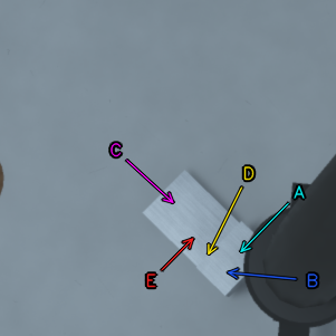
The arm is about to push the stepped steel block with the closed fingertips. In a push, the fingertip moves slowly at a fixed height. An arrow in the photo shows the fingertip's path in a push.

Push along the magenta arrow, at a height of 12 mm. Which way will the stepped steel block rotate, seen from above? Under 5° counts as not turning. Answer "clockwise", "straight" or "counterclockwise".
straight
